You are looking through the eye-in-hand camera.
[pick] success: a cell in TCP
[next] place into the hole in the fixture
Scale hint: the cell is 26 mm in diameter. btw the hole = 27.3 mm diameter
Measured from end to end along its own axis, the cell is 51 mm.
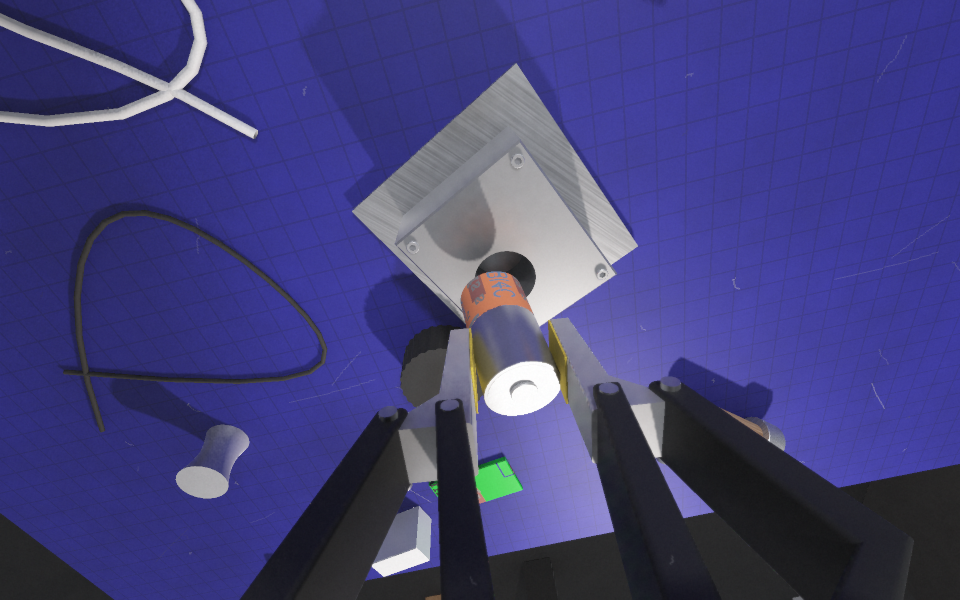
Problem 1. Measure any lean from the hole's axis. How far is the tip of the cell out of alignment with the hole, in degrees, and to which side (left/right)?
5 degrees, left
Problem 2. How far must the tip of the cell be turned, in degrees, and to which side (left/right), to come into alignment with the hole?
5 degrees, right
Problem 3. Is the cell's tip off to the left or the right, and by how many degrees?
The left, 5°
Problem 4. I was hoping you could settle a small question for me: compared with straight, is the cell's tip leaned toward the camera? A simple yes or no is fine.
Yes
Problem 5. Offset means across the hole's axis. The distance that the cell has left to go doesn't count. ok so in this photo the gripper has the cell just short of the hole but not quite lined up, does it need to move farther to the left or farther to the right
farther to the right
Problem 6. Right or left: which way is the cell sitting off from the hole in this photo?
left
